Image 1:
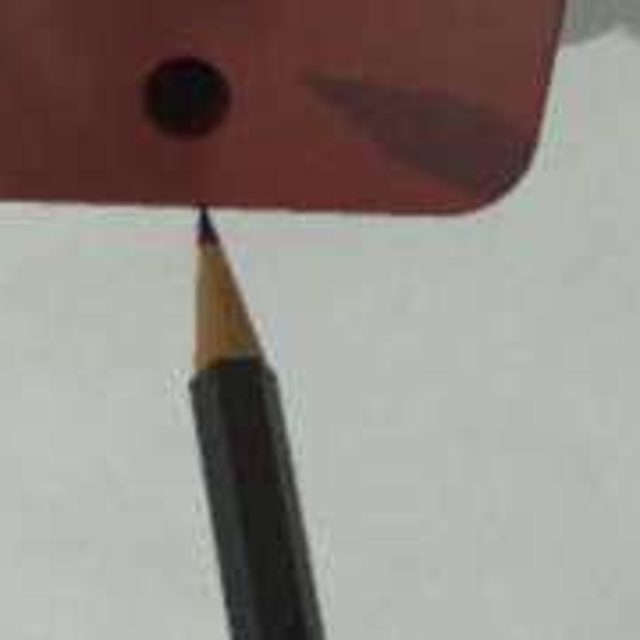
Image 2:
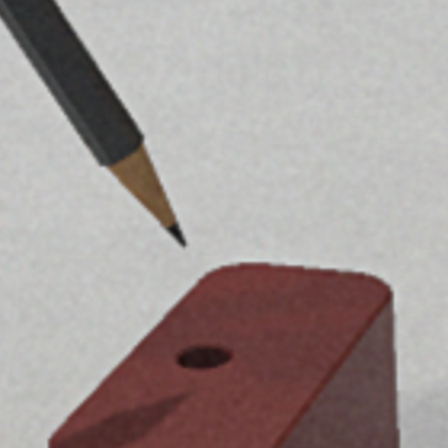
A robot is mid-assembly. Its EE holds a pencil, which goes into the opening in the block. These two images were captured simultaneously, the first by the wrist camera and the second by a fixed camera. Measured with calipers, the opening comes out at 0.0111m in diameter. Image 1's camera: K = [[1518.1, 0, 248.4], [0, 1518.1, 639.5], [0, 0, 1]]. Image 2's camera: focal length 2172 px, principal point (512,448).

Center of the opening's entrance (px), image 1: (186,100)
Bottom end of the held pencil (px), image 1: (202,209)
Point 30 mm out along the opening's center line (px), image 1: (181,223)
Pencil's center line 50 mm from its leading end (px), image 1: (270,594)
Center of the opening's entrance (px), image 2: (203,356)
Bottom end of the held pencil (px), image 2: (185,246)
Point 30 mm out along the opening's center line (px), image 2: (192,220)
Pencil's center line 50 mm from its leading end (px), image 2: (44,34)
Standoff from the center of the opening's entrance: 25 mm
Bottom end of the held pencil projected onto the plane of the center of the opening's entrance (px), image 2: (195,361)
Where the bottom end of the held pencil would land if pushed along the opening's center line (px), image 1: (205,106)

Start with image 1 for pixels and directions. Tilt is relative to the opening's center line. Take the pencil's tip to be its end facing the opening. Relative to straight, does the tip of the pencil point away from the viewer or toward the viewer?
toward

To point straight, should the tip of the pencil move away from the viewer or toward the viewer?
away

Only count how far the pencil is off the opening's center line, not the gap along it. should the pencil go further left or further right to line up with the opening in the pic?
further left

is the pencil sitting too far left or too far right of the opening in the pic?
too far right

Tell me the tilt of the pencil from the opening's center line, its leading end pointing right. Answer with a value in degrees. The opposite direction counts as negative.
-10

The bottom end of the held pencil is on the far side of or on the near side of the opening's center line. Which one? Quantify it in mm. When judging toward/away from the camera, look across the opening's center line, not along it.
Far side, 1 mm
